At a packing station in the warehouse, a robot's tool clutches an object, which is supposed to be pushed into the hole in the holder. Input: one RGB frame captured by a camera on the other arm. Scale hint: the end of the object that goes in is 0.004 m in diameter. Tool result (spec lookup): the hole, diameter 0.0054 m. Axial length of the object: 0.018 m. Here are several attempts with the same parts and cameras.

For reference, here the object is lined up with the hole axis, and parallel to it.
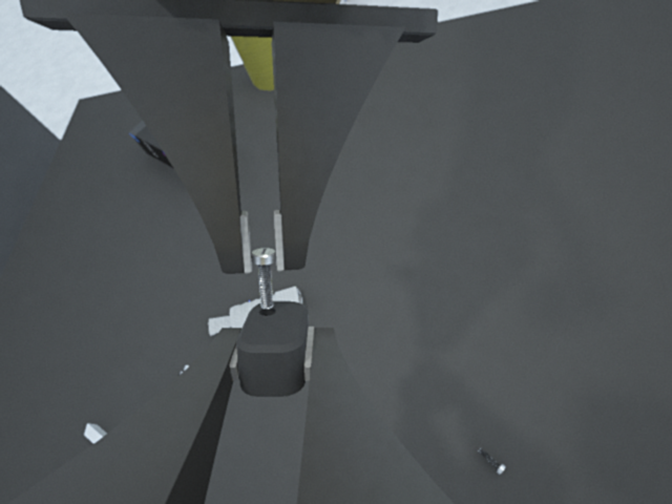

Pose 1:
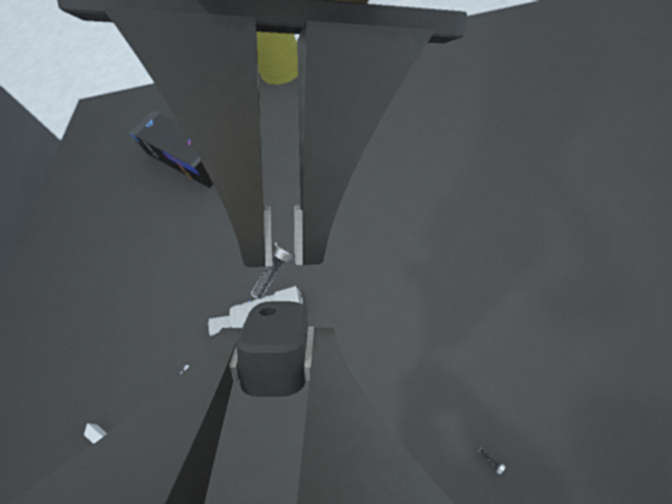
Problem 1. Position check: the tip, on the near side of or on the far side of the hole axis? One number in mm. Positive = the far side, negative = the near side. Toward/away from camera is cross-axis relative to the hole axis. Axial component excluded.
1.8

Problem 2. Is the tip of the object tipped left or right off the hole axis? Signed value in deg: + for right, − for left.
-33

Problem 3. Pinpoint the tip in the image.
(256, 295)

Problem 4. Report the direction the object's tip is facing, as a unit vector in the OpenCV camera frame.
[-0.54, 0.82, 0.19]

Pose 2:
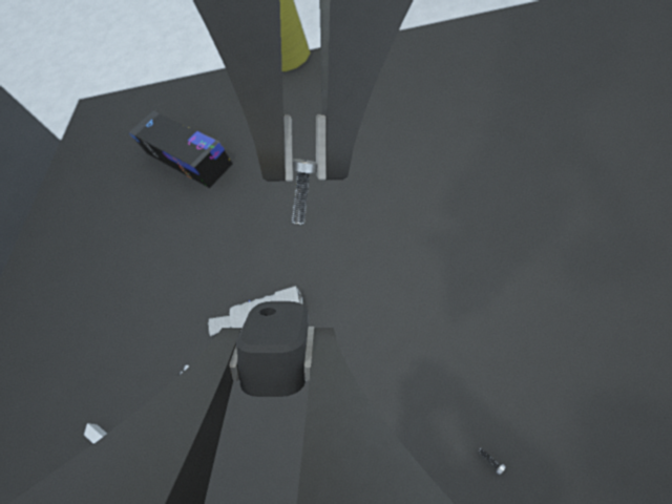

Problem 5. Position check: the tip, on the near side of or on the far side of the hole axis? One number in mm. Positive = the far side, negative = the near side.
1.3

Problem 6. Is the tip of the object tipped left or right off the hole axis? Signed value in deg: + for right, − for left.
-8

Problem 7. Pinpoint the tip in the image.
(298, 222)

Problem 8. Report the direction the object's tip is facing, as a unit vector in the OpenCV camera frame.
[-0.13, 0.94, 0.31]

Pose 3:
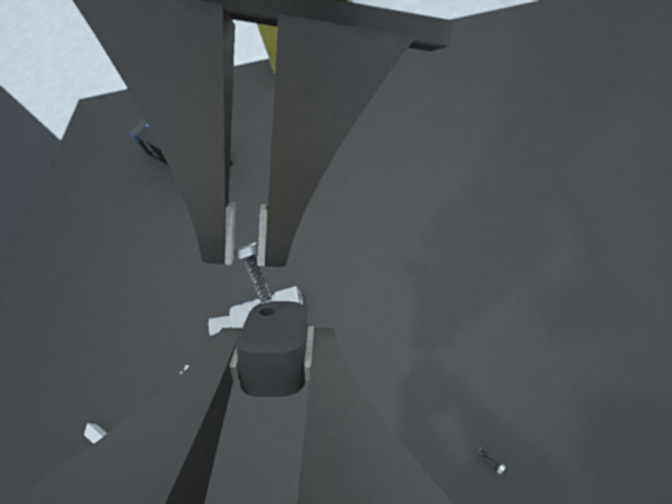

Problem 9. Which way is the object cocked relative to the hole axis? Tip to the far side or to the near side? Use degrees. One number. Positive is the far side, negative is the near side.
-11

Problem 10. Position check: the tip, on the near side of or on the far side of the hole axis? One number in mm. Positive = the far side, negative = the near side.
-2.3

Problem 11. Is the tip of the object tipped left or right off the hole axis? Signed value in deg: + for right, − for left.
17

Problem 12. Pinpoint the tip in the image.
(266, 300)

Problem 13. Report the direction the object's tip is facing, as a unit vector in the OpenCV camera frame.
[0.33, 0.92, 0.20]

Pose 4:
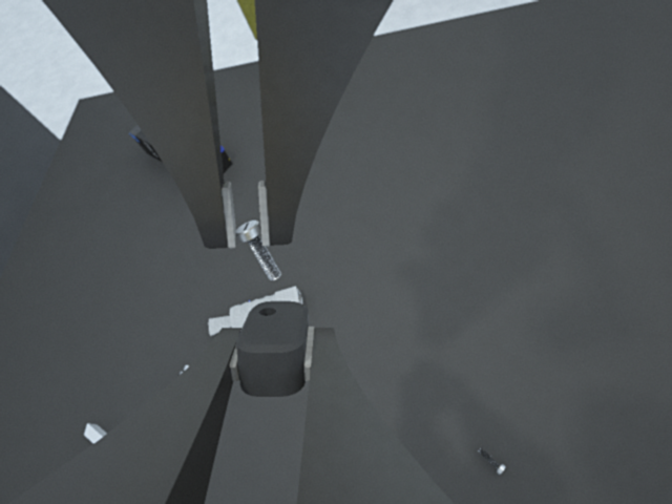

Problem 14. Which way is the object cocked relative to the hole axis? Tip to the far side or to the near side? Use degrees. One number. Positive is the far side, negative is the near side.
4

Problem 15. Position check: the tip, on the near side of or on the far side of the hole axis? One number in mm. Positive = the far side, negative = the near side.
-1.3

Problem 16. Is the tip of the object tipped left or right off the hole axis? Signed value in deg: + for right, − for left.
24

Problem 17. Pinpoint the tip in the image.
(275, 276)

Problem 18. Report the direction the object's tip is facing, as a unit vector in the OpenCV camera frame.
[0.39, 0.81, 0.44]

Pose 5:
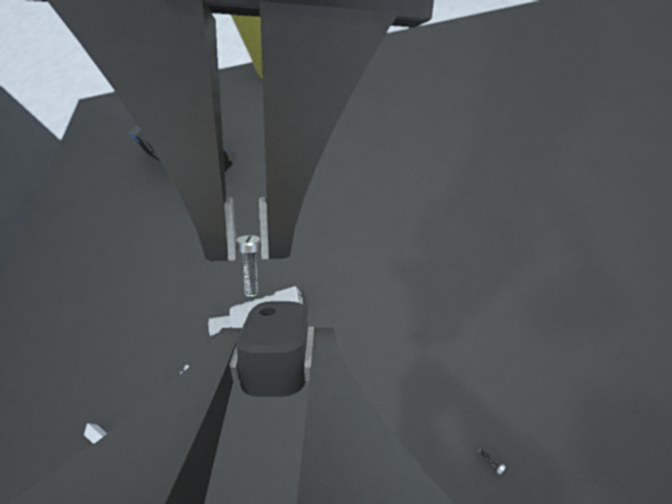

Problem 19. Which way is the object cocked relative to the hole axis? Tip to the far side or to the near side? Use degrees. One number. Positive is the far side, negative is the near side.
3

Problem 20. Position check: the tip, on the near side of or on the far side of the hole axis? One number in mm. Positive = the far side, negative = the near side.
1.7

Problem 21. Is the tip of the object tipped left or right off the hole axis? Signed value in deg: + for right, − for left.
-1

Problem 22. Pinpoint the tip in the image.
(251, 293)

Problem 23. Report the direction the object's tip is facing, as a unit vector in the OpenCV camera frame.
[-0.03, 0.92, 0.38]
